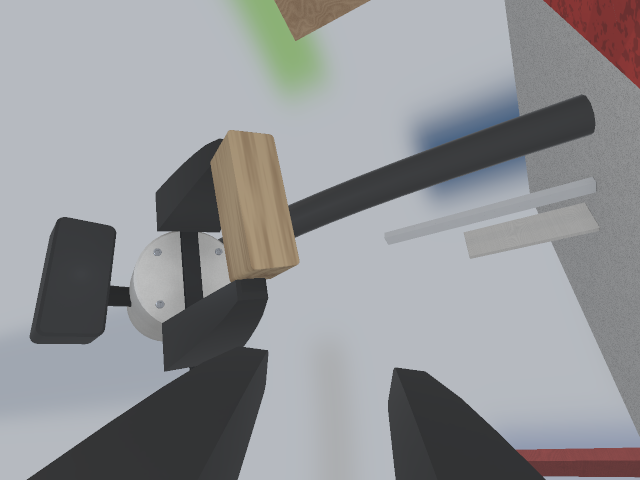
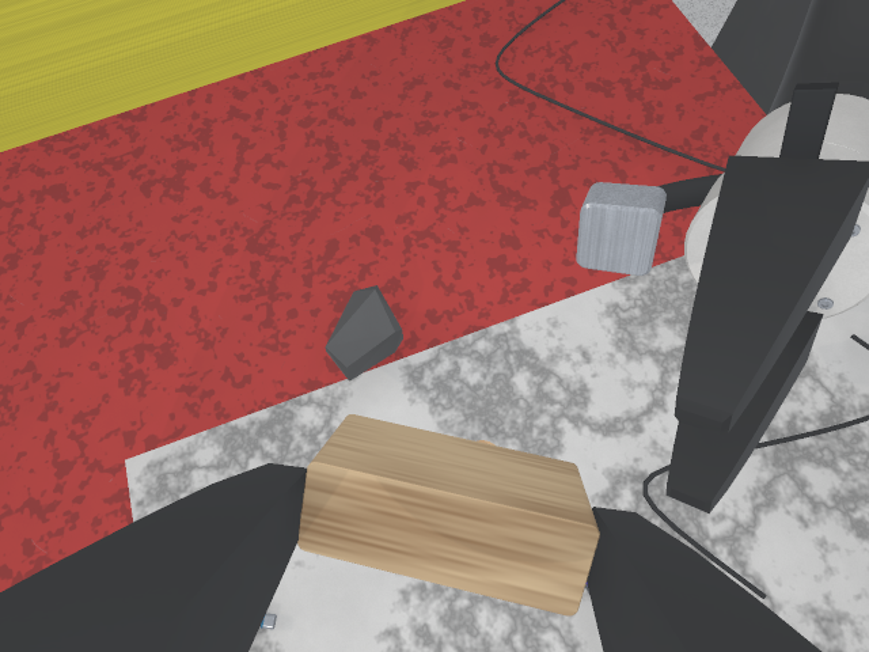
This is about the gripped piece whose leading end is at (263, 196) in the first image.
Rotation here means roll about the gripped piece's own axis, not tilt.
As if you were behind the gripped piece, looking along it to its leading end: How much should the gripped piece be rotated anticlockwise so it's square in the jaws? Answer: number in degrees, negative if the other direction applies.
4
